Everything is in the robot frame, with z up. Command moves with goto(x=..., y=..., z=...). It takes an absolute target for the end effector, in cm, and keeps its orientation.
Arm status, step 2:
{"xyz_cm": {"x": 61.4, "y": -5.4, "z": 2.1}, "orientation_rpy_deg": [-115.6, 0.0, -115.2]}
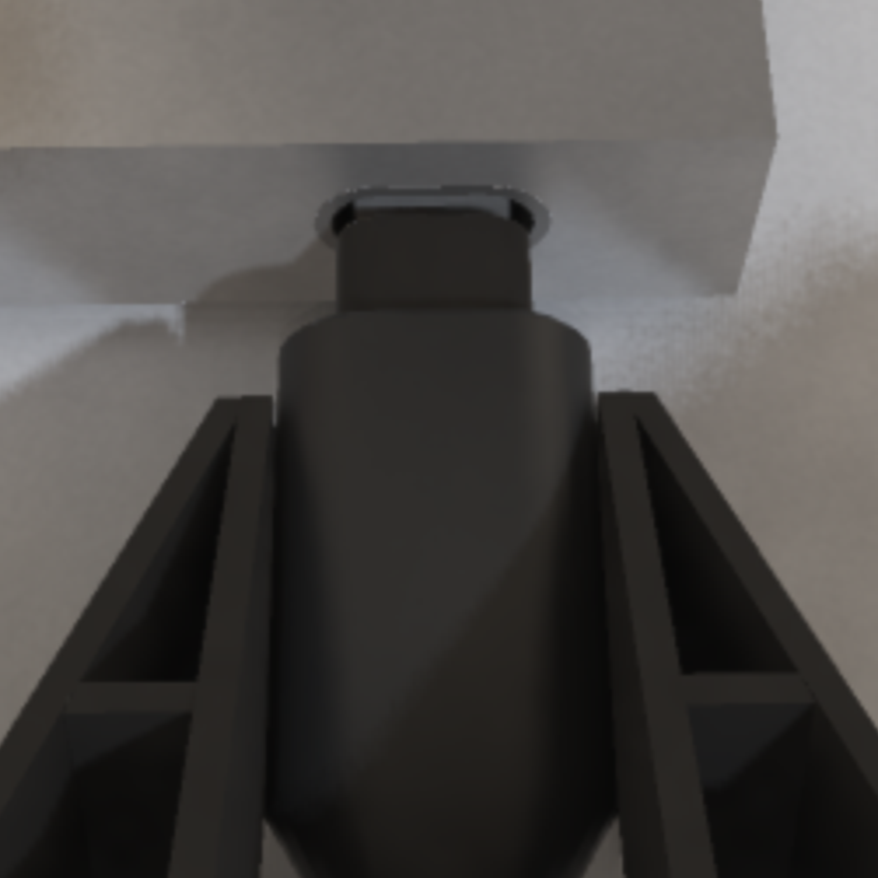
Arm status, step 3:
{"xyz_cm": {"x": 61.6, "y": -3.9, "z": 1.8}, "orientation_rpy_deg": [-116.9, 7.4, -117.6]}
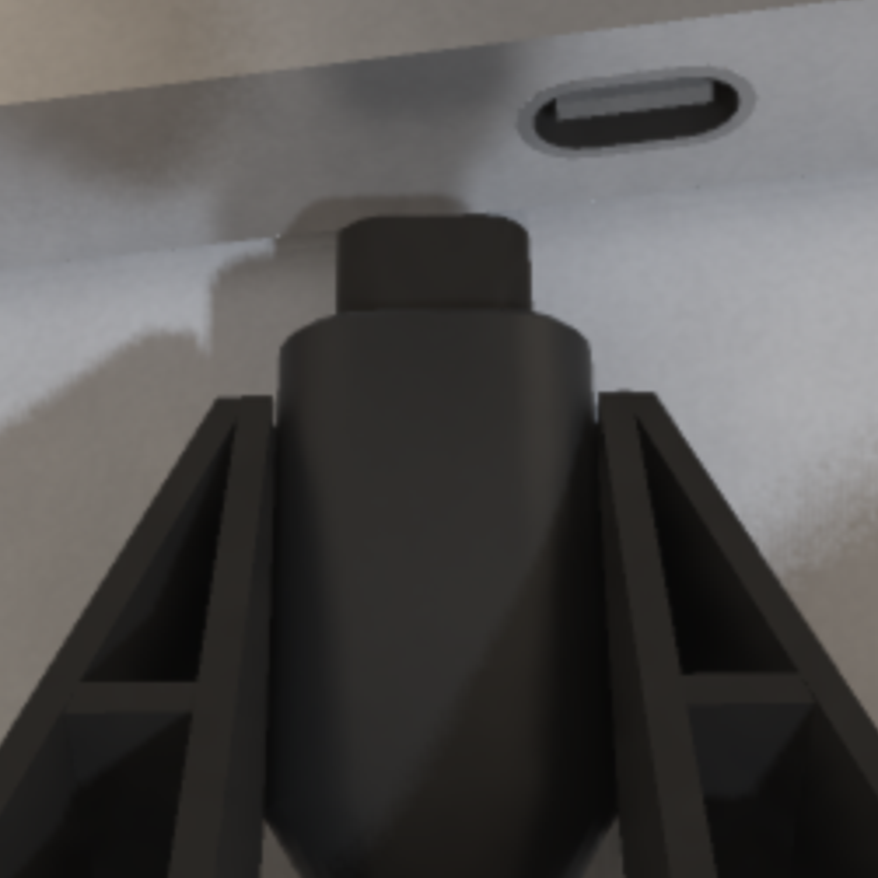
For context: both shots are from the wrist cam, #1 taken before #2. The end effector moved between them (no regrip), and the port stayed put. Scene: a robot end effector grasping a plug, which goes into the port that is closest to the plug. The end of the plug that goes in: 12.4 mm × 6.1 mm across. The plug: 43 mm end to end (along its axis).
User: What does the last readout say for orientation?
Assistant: [-116.9, 7.4, -117.6]

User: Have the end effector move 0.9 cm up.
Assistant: goto(x=61.6, y=-3.9, z=2.7)

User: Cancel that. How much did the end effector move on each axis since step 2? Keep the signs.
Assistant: {"x": 0.2, "y": 1.5, "z": -0.3}

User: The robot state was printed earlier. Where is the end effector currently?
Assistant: {"x": 61.6, "y": -3.9, "z": 1.8}
